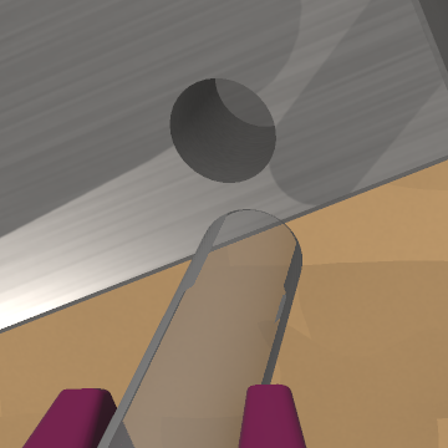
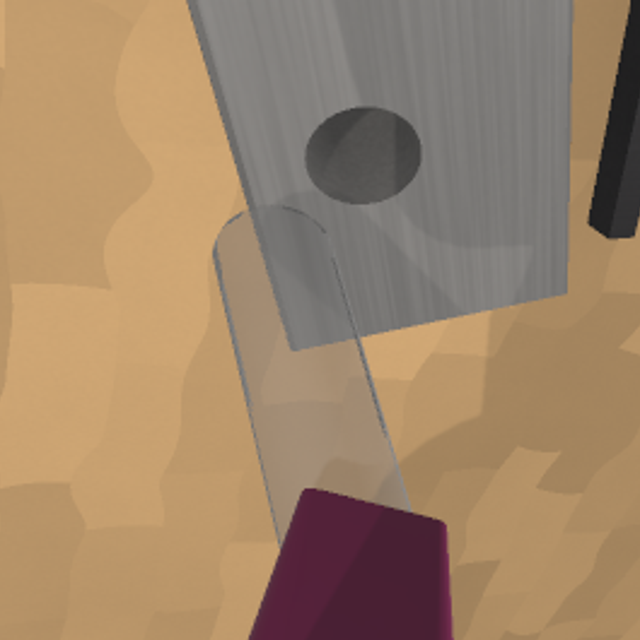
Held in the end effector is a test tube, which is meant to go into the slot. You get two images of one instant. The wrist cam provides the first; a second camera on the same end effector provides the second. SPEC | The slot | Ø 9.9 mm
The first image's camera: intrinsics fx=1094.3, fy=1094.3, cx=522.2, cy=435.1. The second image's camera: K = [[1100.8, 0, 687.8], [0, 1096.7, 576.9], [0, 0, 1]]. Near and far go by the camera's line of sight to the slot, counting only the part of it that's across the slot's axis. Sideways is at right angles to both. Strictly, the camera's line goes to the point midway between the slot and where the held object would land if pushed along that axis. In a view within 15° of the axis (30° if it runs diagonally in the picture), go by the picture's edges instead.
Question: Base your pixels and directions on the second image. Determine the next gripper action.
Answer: Shift the test tube 9.4 mm right and 0.9 mm away from the camera. Then guide it straight in.
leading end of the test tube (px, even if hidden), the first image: (253, 252)
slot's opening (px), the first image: (223, 131)
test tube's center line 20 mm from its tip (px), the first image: (216, 350)
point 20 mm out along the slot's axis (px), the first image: (173, 198)
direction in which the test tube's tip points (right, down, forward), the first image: [-0.07, -0.52, 0.85]
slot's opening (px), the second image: (364, 157)
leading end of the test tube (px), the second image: (272, 246)
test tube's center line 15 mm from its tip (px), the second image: (309, 387)
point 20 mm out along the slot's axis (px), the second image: (427, 324)
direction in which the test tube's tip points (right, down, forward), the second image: [-0.35, -0.83, 0.43]
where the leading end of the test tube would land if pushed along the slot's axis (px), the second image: (250, 175)
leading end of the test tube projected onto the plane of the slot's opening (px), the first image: (268, 221)
